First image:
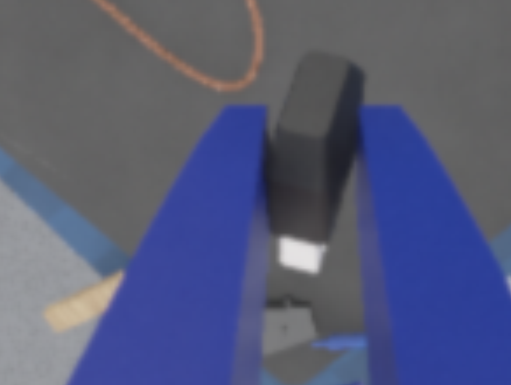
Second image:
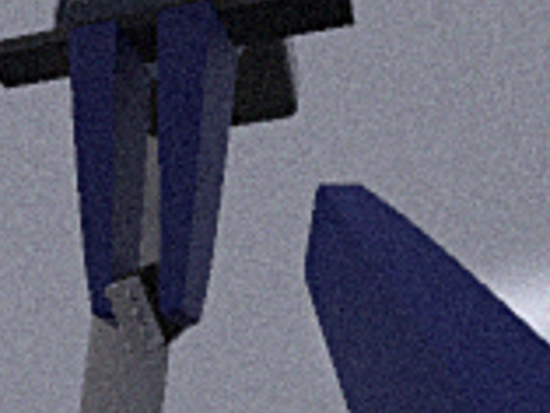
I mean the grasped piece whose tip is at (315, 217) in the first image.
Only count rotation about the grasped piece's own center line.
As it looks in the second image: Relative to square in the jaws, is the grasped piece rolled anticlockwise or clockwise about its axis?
Anticlockwise

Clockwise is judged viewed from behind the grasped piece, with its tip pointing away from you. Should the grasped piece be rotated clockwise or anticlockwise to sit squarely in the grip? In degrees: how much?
16° anticlockwise
